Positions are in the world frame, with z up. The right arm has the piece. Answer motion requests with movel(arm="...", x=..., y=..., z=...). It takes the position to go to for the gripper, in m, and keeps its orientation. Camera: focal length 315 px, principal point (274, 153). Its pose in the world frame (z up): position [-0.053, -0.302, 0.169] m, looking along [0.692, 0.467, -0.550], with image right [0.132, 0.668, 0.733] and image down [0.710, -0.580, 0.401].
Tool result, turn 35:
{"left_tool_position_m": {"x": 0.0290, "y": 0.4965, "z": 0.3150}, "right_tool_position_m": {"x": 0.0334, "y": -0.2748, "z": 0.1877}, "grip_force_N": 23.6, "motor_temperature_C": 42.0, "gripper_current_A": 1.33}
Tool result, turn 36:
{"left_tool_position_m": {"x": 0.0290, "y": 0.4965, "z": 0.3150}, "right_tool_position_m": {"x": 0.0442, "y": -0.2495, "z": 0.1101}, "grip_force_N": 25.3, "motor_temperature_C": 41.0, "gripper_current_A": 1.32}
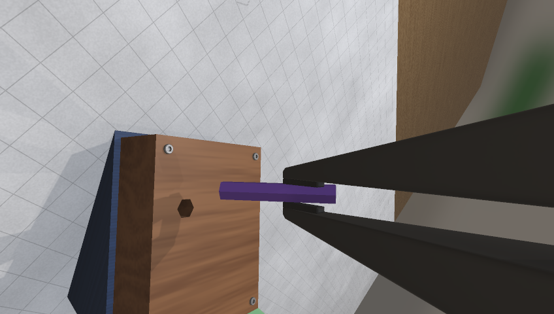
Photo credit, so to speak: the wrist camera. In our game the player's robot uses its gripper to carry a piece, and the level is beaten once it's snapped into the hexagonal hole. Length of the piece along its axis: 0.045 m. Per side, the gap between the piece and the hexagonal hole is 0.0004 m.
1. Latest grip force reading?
25.3 N

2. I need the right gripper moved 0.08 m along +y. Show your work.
Now at {"x": 0.0442, "y": -0.2495, "z": 0.1101}
Move by {"x": 0.0000, "y": 0.0800, "z": 0.0000}
x: 0.0442 + 0.0000 = 0.0442
y: -0.2495 + 0.0800 = -0.1695
z: 0.1101 + 0.0000 = 0.1101
Answer: movel(arm="right", x=0.0442, y=-0.1695, z=0.1101)

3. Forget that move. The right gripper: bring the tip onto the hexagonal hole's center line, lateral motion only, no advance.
movel(arm="right", x=0.0471, y=-0.2573, z=0.1136)
